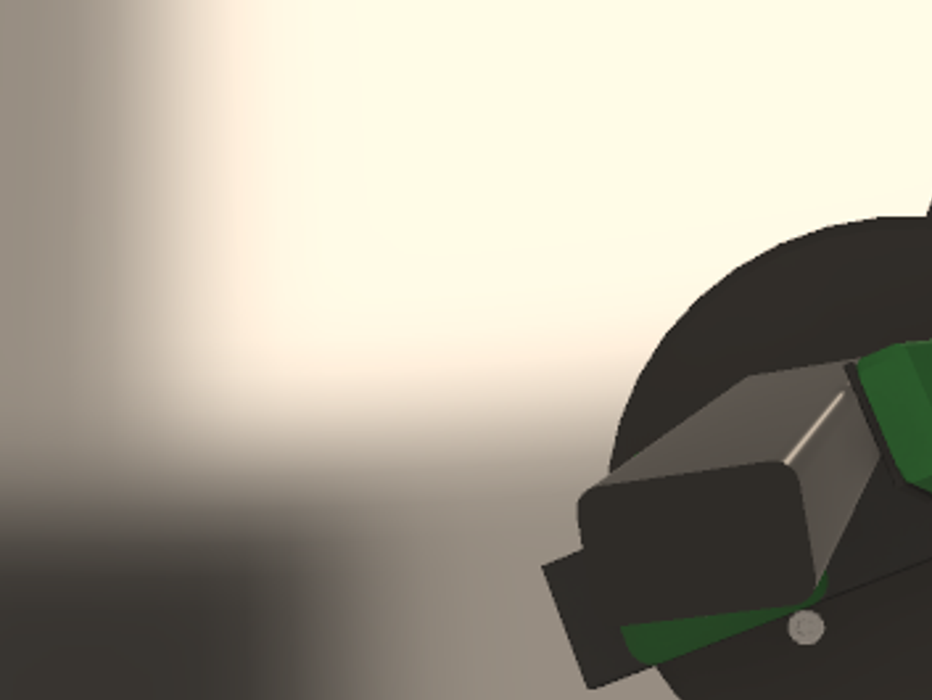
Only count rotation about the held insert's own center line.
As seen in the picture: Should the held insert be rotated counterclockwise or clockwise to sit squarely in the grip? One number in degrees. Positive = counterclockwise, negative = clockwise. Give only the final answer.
+14.5

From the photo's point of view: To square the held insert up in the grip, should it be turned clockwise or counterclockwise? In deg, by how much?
counterclockwise, 14.5°

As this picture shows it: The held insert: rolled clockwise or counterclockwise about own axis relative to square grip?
clockwise

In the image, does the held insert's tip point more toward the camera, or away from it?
toward
